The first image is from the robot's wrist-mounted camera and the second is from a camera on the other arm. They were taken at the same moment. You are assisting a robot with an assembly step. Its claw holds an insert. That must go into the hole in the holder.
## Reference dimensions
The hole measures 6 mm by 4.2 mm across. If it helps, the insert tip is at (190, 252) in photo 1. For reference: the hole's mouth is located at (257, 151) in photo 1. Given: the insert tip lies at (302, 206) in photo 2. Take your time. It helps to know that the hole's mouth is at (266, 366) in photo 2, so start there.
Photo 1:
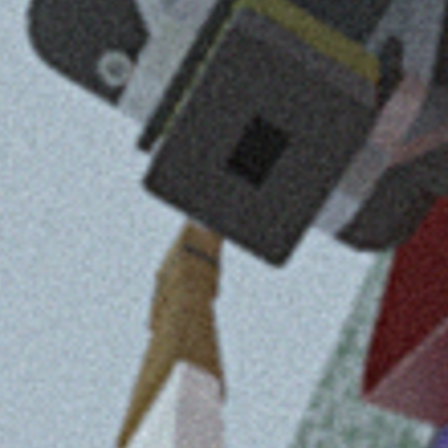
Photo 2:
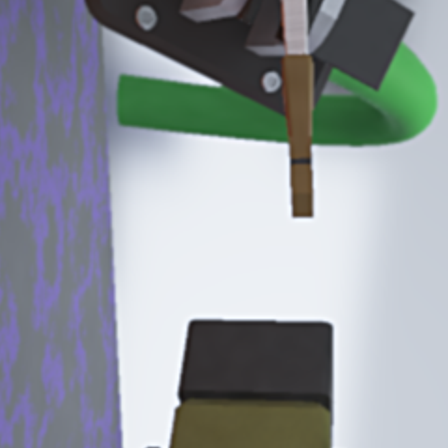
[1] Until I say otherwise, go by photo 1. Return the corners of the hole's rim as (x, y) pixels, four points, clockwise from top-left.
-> (255, 114), (292, 136), (259, 188), (223, 166)
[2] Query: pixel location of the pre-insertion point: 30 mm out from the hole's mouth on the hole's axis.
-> (230, 254)
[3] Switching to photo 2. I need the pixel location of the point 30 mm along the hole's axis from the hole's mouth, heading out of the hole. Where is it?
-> (282, 191)
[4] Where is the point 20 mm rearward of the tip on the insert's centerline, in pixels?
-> (298, 114)
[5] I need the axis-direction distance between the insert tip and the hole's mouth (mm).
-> 29
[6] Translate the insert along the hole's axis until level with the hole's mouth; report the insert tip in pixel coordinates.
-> (289, 375)
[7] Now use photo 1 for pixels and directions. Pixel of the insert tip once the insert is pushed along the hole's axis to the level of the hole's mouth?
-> (222, 153)
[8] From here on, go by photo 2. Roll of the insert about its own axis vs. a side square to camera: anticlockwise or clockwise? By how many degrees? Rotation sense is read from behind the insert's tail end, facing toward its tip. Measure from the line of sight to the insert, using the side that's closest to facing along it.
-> 0°
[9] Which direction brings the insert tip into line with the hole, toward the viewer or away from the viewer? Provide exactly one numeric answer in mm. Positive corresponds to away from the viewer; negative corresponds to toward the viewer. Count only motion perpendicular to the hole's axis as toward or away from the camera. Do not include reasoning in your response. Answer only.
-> -2
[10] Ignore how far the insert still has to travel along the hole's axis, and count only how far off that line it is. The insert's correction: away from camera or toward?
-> Toward the camera.
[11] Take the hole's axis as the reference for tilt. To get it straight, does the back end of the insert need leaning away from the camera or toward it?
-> Toward the camera
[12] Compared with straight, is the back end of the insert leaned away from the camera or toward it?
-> Away from the camera
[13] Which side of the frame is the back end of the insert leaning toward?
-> Left
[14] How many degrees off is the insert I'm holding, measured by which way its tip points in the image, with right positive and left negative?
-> 5°
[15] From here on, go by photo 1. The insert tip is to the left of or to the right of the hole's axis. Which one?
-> left
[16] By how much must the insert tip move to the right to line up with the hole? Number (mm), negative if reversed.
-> +3
